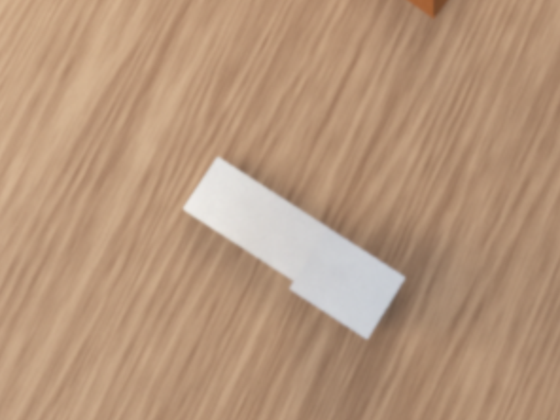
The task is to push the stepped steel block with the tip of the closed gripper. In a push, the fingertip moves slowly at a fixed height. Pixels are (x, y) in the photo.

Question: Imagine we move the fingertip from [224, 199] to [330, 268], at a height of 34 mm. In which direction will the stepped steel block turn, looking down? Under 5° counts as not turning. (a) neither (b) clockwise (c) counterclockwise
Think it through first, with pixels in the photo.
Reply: In the photo, it goes mostly right.
The center of mass is at [320, 261].
The push's line passes through the center of mass.
Pushing right, through the center of mass, slides it with almost no turn.
Answer: a
